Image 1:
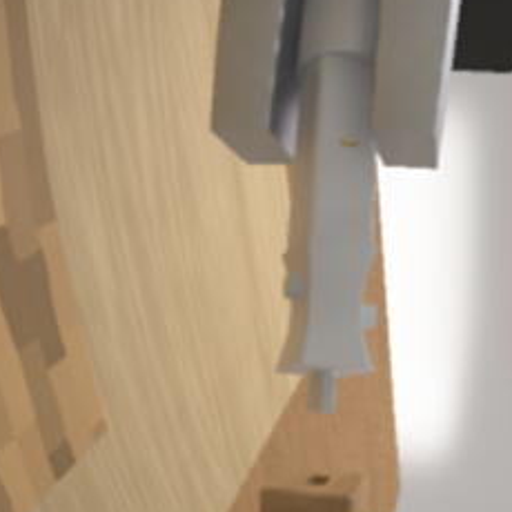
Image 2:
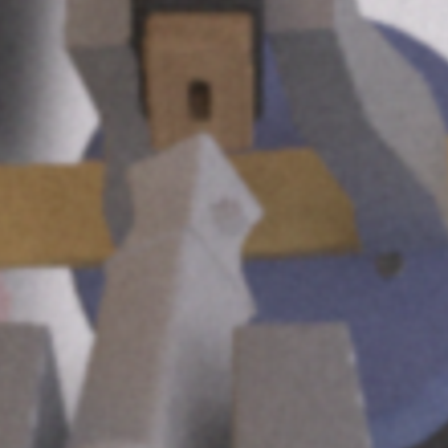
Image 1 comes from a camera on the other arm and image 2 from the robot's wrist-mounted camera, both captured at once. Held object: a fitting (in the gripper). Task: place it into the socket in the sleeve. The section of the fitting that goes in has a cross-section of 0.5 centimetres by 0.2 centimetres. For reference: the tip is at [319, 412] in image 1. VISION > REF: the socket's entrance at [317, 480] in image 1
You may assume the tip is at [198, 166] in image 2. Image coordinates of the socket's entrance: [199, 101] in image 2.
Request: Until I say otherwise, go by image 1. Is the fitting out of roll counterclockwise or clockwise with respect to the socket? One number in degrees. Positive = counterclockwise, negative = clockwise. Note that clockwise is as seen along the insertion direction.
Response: 30

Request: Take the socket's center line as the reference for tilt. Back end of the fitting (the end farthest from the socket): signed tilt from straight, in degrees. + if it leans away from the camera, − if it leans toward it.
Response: 9°

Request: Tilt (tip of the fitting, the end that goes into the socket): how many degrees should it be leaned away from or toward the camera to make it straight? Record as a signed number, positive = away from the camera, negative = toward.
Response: 9°

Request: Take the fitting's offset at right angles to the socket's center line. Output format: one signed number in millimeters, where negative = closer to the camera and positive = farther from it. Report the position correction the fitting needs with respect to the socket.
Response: 1.4

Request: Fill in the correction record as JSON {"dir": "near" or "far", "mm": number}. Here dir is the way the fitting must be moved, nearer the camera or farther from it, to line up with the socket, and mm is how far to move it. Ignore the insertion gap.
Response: {"dir": "far", "mm": 1.4}

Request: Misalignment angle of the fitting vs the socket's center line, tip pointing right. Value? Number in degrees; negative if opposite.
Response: 1

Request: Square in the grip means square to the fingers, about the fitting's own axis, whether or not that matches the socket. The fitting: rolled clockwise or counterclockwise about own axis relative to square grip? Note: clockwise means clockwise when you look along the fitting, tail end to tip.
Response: counterclockwise
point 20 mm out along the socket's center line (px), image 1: [329, 310]
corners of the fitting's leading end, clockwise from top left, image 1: [305, 412], [319, 411], [335, 412], [320, 413]
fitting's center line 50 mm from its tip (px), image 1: [342, 39]
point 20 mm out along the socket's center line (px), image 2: [194, 242]
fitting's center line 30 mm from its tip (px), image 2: [165, 379]
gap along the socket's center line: 8.2 mm
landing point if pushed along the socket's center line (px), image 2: [200, 112]
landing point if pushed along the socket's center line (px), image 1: [315, 482]
